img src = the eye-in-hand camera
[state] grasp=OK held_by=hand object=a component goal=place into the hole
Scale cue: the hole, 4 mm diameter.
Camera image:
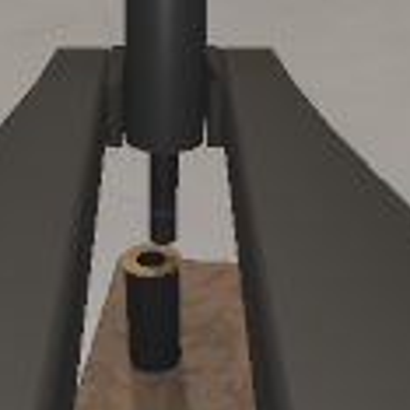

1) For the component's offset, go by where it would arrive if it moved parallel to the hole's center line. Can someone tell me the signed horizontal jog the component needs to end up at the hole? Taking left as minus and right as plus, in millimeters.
-1.5 mm

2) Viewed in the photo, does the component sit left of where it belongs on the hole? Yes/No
No

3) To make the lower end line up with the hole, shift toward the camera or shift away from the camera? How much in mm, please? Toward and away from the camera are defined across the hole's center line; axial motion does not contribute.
1.1 mm toward

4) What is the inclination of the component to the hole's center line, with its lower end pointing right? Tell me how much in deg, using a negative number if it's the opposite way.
-2

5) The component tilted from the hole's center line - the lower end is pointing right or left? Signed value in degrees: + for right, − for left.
-2

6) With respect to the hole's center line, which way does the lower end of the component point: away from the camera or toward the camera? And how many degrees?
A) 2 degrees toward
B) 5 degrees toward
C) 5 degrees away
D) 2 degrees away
B

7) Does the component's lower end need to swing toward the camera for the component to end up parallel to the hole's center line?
No

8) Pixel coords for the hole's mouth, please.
(151, 259)

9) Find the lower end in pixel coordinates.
(163, 241)

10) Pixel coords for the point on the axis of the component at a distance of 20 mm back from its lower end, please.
(164, 92)

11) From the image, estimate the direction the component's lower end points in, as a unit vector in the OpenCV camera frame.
[-0.01, 0.94, 0.34]

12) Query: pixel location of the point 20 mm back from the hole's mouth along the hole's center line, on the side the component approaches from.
(146, 116)

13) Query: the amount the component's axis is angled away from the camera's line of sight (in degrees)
63

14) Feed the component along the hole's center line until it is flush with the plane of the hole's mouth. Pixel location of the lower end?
(163, 254)

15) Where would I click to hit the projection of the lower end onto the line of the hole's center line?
(151, 246)
